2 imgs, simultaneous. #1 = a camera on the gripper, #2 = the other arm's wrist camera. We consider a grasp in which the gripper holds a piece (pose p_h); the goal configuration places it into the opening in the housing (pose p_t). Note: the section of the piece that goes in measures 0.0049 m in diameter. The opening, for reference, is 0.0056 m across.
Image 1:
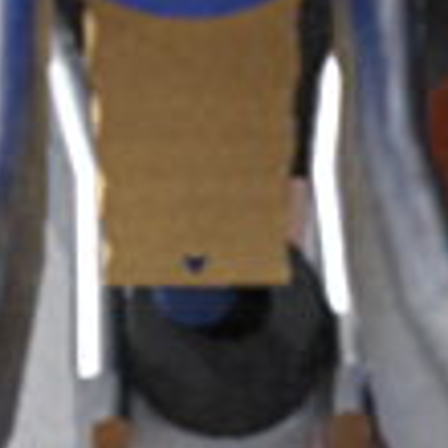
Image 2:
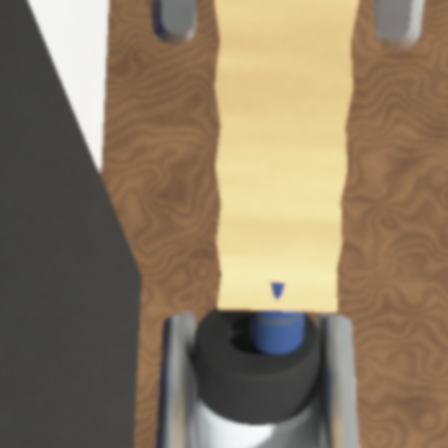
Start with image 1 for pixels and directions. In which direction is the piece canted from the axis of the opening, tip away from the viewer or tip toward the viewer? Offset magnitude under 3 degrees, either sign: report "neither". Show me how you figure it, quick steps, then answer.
If it were straight, the piece would be seen about 31° from end-on
It's seen about 29° from end-on
Its tail end leans 31 - 29 = 2° toward the viewer, so its tip points away from the viewer
Answer: neither
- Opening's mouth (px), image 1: (226, 300)
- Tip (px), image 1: (195, 289)
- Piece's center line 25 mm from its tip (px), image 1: (193, 53)
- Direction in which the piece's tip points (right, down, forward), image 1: [0.01, 0.58, 0.82]
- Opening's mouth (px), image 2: (257, 334)
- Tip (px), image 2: (276, 337)
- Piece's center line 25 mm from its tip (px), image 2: (283, 95)
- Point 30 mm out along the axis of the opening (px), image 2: (257, 43)
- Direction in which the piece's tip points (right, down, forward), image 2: [-0.01, 0.75, 0.66]
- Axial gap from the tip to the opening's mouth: 0.2 mm
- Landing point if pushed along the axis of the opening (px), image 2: (276, 339)
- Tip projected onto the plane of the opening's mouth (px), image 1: (195, 292)

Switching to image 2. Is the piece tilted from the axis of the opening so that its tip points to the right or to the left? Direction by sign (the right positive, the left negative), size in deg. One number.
-1

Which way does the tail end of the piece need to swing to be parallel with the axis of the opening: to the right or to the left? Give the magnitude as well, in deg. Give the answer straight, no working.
Left, 1 degree

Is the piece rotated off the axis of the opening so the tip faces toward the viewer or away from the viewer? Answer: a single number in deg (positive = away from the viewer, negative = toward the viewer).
-2
